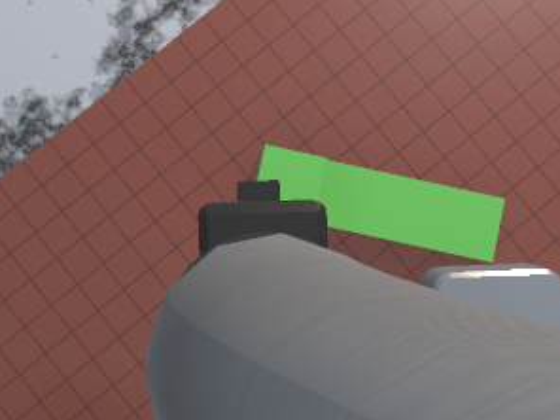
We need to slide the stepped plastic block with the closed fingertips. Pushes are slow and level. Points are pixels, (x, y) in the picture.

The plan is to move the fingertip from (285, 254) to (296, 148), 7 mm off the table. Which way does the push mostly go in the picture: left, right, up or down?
up

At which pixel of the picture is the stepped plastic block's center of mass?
(340, 195)

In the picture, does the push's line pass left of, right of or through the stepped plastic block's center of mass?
Left of it

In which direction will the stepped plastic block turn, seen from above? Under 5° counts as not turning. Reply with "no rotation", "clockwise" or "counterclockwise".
clockwise
